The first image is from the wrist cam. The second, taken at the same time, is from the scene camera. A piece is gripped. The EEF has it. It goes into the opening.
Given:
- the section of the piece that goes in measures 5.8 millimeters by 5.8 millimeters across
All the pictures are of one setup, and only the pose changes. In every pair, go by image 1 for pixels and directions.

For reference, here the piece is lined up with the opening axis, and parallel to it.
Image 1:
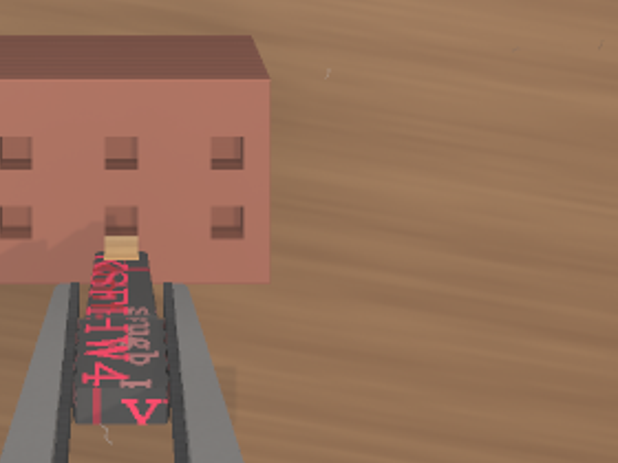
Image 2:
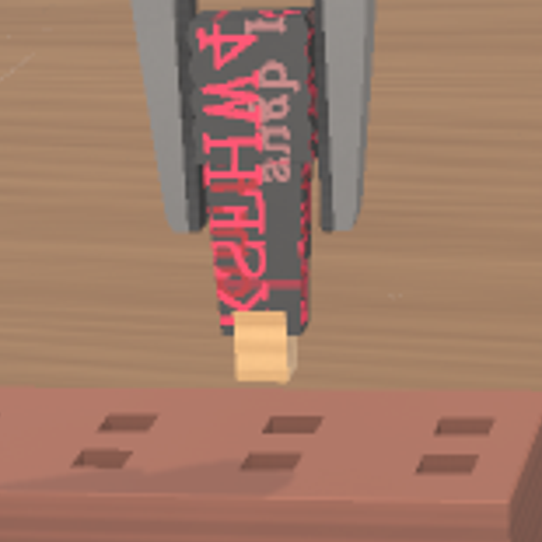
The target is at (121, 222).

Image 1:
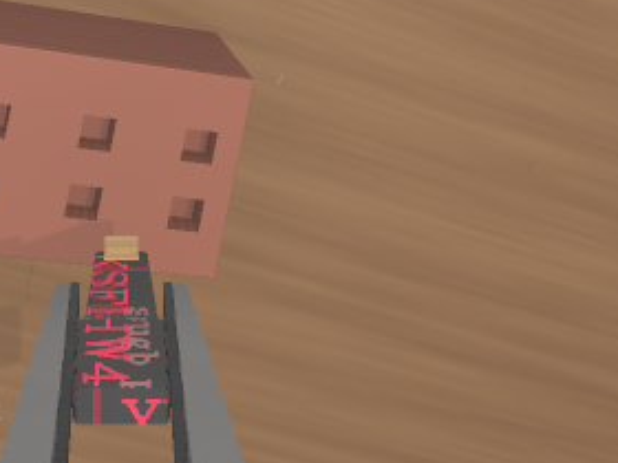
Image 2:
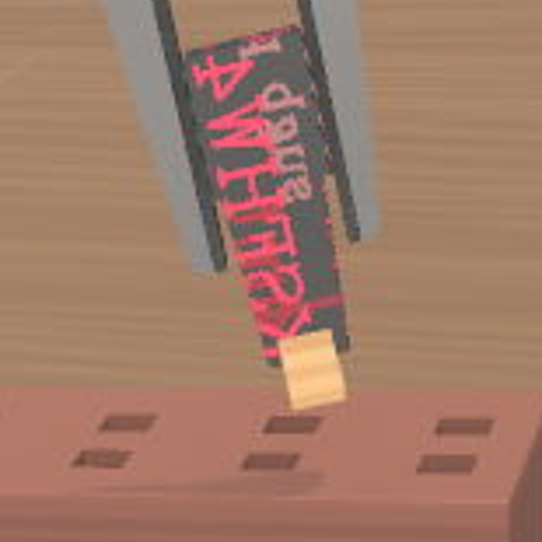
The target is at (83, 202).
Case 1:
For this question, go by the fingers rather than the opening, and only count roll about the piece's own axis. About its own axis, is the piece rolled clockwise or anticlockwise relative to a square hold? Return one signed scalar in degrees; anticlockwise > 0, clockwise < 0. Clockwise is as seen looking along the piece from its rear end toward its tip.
0

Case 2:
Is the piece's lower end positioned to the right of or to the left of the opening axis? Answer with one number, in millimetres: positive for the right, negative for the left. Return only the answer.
4.1

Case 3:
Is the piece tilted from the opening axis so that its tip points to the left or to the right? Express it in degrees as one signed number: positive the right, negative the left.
9

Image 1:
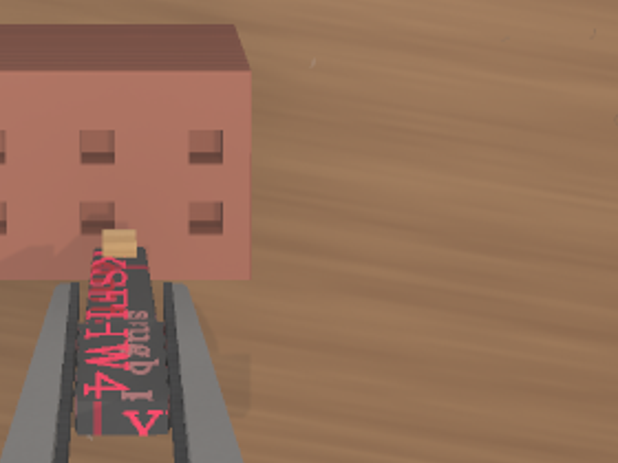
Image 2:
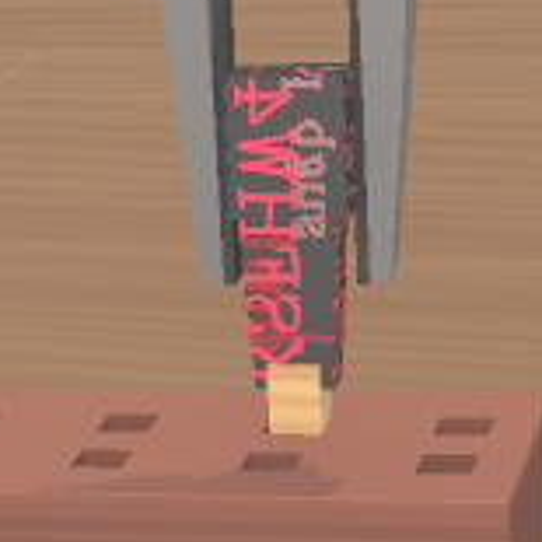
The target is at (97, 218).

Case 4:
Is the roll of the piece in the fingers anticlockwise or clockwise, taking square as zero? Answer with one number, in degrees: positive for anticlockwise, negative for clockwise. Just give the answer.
0

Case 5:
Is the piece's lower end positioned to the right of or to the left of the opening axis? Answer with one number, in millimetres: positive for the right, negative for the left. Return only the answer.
4.0

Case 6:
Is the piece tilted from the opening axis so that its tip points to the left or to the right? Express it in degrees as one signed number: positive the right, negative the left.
-1

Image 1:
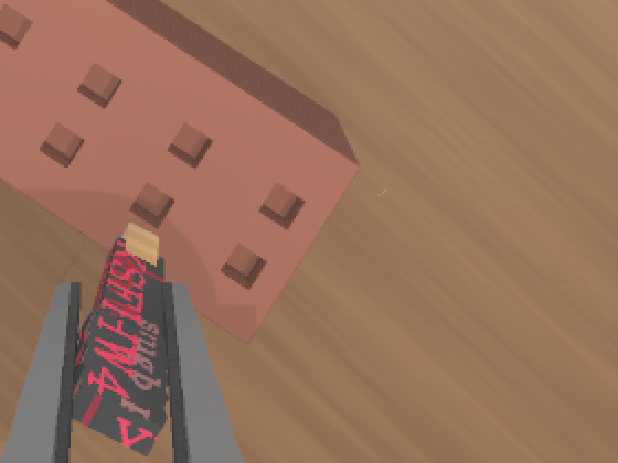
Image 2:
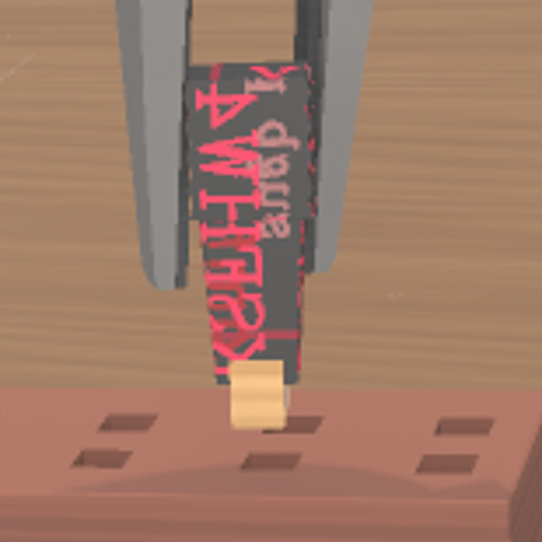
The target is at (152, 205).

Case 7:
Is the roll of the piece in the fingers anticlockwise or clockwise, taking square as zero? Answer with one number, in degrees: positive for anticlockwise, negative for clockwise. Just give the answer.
-25

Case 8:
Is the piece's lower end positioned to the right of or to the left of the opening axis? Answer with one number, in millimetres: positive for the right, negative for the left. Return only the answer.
-2.2

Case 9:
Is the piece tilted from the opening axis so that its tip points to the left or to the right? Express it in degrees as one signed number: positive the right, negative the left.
2
